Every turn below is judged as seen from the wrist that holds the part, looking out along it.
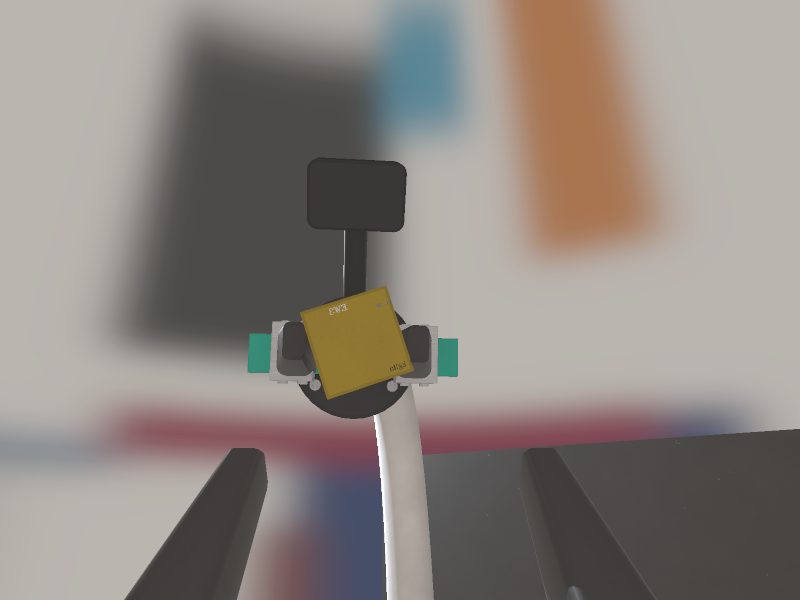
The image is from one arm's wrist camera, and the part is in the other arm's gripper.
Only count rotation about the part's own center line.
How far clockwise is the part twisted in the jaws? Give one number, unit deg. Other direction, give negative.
+20

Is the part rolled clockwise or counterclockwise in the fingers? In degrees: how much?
20° clockwise
